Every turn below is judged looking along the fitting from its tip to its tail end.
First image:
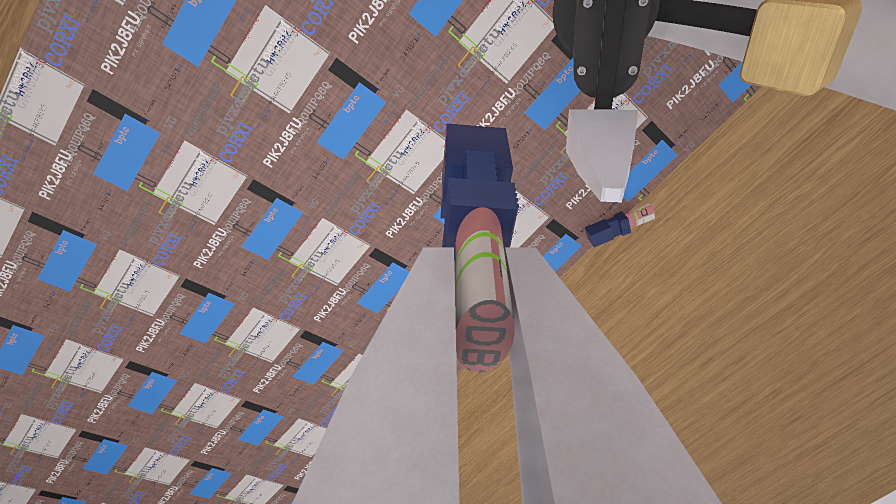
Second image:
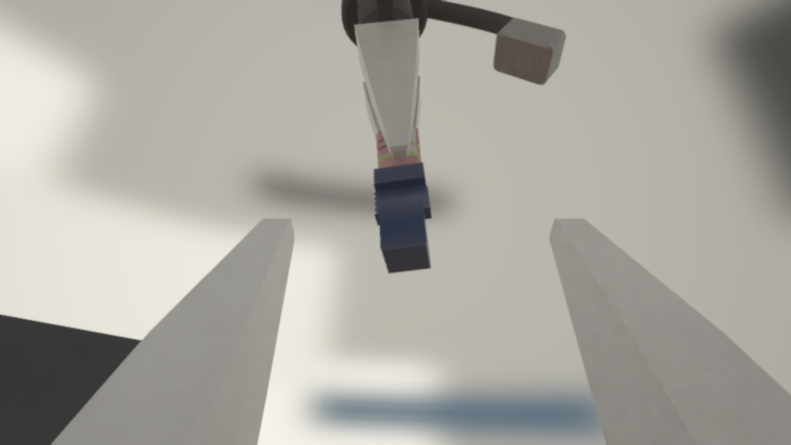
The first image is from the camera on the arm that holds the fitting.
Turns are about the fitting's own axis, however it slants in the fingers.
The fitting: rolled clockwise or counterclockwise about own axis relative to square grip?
counterclockwise
